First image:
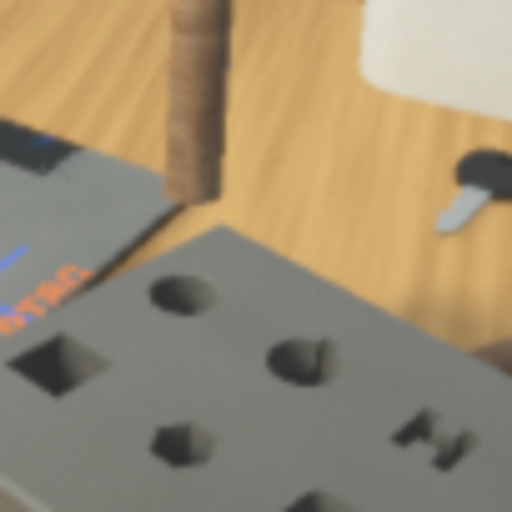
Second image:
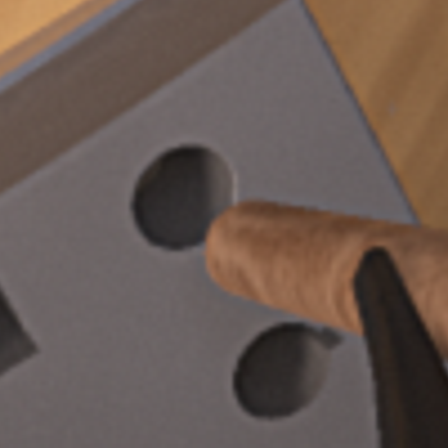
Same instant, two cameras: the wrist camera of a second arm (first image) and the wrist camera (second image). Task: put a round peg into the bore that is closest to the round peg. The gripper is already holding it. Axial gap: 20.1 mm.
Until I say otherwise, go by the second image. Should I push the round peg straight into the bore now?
No. Tilt the round peg's rear end 10° toward the bottom of the picture, pivoting on its tip. Then slide it straight in.
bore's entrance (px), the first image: (184, 293)
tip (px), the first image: (192, 194)
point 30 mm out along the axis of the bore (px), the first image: (199, 142)
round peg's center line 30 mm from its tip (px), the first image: (202, 21)
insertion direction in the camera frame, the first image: [-0.15, 0.90, 0.41]
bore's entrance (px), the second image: (185, 198)
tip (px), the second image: (250, 247)
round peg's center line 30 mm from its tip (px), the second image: (393, 282)
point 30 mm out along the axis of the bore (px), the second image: (292, 275)
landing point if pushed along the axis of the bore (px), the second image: (182, 198)
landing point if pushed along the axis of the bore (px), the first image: (183, 293)
